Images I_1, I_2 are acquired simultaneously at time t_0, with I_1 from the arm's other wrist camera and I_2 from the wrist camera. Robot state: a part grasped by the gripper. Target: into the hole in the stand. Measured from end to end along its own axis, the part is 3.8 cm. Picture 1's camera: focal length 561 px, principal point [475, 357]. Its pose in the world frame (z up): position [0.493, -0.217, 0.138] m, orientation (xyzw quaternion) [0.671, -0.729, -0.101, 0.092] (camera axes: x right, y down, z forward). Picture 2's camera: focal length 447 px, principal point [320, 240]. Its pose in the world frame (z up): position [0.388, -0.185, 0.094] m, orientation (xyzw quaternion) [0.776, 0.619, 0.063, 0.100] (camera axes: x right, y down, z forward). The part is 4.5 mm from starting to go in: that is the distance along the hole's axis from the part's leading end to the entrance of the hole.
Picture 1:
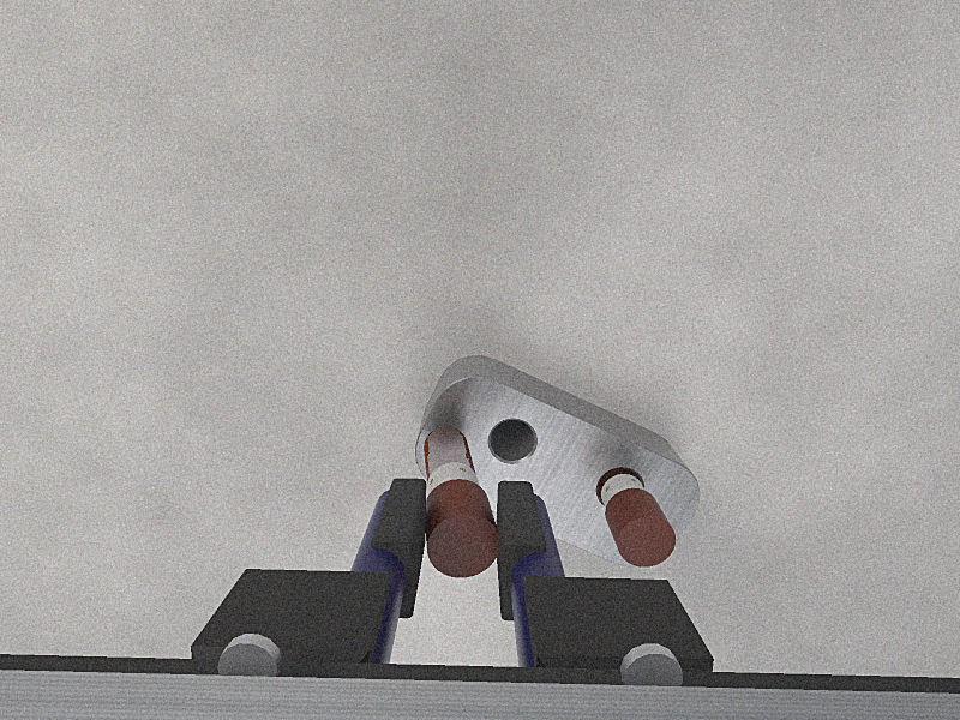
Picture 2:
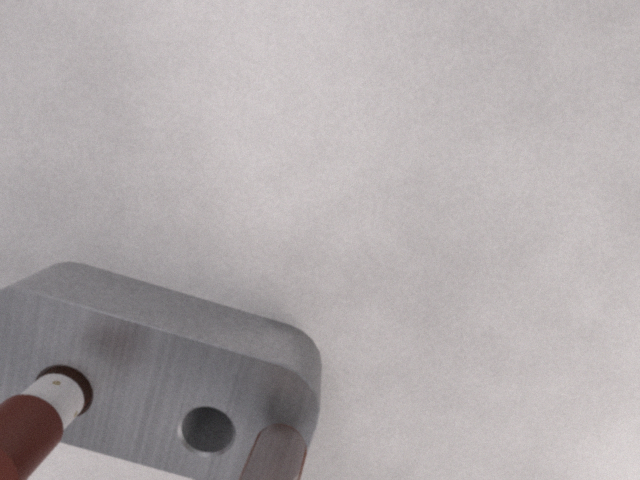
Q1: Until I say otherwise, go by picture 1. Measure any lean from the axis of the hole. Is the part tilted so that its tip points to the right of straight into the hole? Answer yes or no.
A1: no

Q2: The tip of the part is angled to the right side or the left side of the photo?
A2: It is angled to the left side.

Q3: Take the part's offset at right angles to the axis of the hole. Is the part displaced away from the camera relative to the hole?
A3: No

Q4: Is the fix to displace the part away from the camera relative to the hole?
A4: Yes

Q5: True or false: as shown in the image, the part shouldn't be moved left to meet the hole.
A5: True
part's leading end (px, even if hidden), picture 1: [445, 445]
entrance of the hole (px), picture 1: [512, 441]
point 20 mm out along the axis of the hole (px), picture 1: [519, 483]
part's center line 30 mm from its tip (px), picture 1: [458, 518]
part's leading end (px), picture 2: [282, 444]
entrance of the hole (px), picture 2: [206, 431]
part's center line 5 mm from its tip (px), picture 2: [275, 463]
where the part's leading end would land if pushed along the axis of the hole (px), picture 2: [284, 428]
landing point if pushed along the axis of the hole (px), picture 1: [446, 436]
